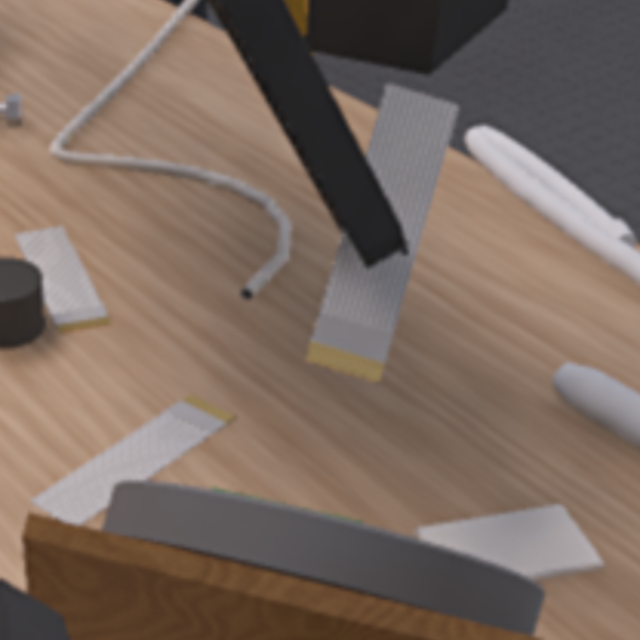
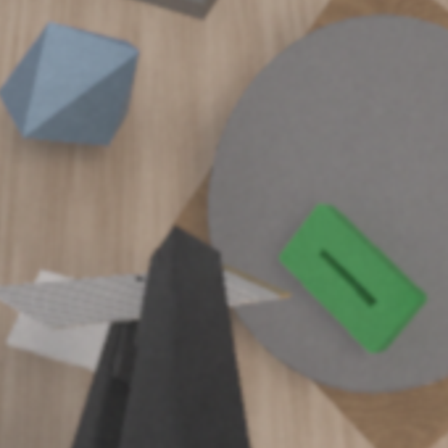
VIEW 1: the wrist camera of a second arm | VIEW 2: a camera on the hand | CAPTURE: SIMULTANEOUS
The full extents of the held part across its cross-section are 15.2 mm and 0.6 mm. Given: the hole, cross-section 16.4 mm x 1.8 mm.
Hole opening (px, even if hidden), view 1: (291,509)
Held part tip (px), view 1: (342,371)
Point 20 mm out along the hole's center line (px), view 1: (318,411)
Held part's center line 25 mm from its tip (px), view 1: (377,252)
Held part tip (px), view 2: (258,280)
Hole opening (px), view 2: (346,277)
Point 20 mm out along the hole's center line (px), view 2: (297,278)
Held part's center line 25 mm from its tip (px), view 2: (170,290)
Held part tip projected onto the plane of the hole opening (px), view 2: (333,279)
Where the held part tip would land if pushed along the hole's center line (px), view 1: (303,513)

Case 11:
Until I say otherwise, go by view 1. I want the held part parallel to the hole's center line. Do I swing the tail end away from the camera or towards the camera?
Towards

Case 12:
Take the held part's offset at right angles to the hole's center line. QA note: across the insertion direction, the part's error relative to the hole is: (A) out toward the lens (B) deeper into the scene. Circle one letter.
B

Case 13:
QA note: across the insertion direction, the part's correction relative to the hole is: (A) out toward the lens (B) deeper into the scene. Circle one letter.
A

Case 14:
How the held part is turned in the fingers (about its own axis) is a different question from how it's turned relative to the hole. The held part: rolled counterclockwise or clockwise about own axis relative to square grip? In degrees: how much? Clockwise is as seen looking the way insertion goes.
21.4° counterclockwise

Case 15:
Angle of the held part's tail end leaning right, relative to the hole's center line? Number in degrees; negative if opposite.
0.9

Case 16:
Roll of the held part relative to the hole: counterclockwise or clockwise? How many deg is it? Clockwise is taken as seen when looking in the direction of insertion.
21.4° counterclockwise
